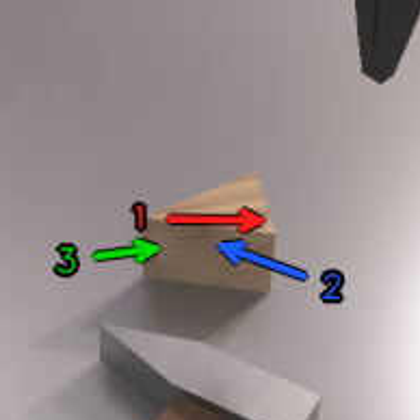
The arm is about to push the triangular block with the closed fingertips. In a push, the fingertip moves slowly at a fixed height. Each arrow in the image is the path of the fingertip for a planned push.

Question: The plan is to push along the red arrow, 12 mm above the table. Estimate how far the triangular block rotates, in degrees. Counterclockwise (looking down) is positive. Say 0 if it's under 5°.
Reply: -22
